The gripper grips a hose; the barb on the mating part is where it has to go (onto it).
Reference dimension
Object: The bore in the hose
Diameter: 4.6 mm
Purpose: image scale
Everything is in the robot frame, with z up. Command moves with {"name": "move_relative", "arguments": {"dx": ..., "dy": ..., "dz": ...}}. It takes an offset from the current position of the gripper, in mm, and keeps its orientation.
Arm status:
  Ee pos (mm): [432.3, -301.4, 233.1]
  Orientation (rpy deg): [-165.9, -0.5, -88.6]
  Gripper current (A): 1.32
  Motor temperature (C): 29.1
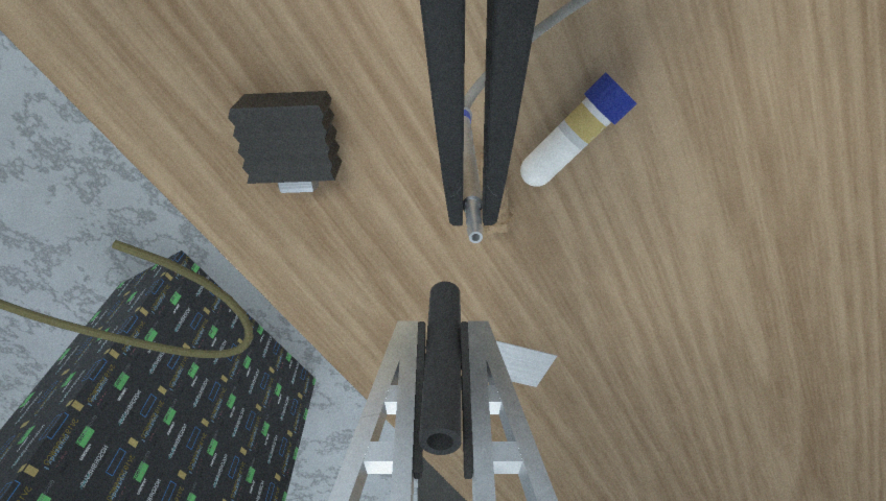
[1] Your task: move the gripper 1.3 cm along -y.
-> {"name": "move_relative", "arguments": {"dx": 0.0, "dy": -13.0, "dz": 0.0}}
